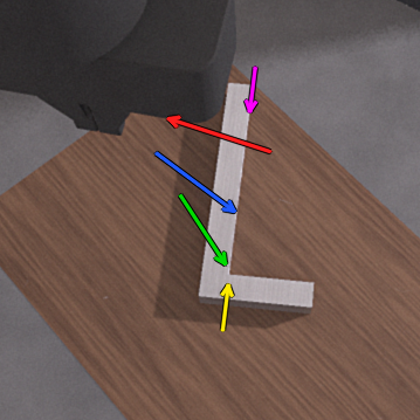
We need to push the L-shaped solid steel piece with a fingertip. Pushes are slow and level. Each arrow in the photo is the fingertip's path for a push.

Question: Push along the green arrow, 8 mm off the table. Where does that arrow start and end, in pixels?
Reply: From (180, 195) to (225, 263)

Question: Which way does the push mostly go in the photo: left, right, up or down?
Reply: down

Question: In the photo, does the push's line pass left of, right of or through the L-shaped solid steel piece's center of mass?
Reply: Left of it

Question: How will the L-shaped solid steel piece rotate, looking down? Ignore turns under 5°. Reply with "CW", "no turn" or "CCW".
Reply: CCW
